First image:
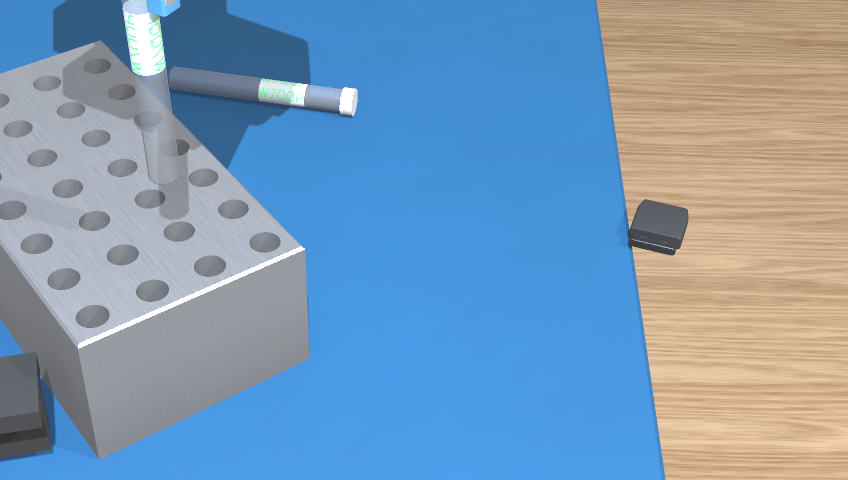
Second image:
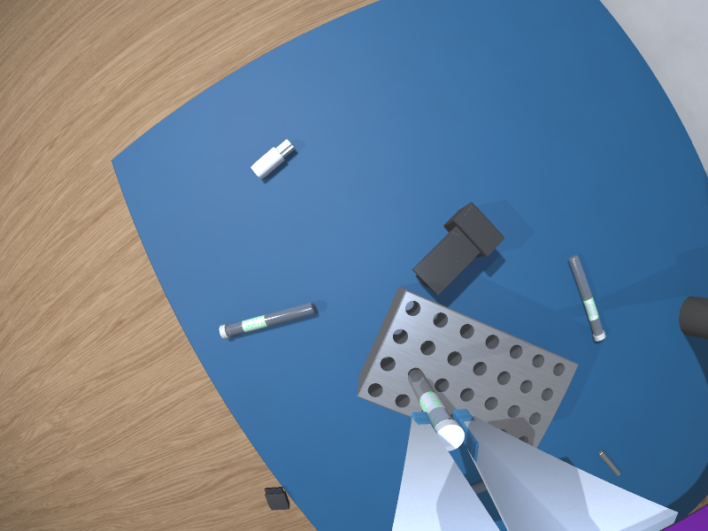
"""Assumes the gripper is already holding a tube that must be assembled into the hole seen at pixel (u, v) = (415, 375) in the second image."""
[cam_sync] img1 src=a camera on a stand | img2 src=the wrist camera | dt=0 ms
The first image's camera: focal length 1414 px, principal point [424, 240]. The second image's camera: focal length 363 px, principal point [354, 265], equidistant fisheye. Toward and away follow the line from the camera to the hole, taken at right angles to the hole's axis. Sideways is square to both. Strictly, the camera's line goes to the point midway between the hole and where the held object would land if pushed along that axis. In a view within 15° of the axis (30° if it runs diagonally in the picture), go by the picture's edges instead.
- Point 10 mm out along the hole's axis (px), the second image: [416, 378]
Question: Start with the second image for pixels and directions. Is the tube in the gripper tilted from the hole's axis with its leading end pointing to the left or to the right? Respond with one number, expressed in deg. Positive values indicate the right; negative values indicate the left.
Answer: -1.5
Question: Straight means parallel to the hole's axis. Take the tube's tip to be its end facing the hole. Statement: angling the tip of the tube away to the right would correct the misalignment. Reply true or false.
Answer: true
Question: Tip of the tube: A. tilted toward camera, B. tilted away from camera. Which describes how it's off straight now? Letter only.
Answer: A
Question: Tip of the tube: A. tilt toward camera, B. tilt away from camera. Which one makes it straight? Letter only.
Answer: B
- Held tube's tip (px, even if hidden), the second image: [415, 376]
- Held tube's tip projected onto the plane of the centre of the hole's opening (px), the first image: [173, 248]
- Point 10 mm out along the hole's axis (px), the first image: [176, 212]
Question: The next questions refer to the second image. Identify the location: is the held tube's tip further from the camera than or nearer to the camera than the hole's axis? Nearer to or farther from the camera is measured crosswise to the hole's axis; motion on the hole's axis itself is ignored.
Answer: Nearer
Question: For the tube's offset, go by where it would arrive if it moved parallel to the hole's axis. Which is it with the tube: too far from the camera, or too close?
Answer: Too close to the camera, 10.4 mm.
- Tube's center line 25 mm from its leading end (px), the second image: [422, 388]
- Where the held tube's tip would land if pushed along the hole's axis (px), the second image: [410, 364]
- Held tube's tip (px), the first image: [164, 176]
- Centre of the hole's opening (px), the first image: [179, 231]
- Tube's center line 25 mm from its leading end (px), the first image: [156, 121]
